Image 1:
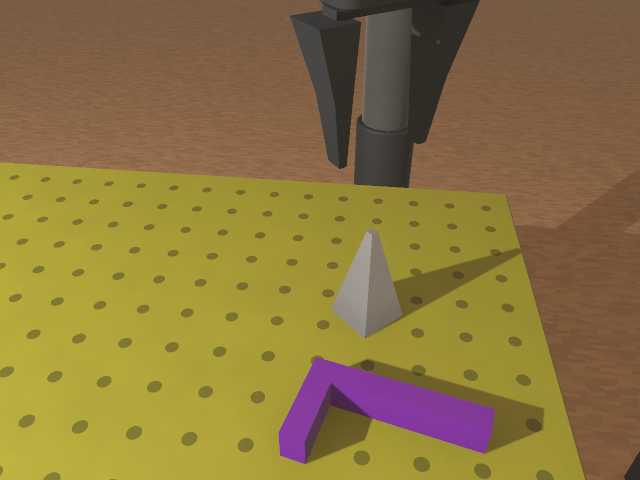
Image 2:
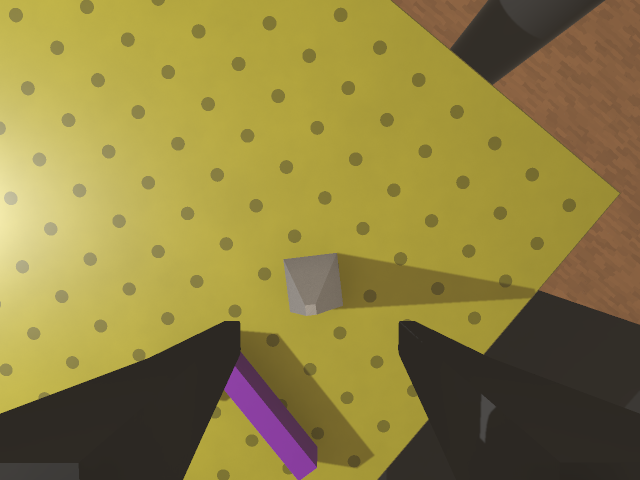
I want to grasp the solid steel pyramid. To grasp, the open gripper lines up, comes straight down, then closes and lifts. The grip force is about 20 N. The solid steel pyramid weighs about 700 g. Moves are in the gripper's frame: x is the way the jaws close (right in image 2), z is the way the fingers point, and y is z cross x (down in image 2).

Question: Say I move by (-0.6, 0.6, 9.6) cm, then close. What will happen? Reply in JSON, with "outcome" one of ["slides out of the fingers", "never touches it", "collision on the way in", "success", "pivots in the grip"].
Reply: {"outcome": "success"}

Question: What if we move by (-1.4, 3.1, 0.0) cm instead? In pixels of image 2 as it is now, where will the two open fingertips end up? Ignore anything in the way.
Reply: (209, 404) and (365, 404)

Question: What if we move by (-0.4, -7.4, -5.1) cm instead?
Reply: (186, 151) and (425, 151)

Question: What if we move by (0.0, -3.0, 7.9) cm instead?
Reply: (265, 252) and (373, 252)

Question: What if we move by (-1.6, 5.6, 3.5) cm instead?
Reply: (226, 414) and (354, 414)

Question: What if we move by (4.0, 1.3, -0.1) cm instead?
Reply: (330, 364) and (487, 364)

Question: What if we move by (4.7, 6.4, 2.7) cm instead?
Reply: (341, 437) and (473, 437)

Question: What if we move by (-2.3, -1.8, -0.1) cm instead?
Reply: (187, 297) and (347, 296)

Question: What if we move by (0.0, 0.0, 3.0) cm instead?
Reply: (252, 318) and (386, 318)
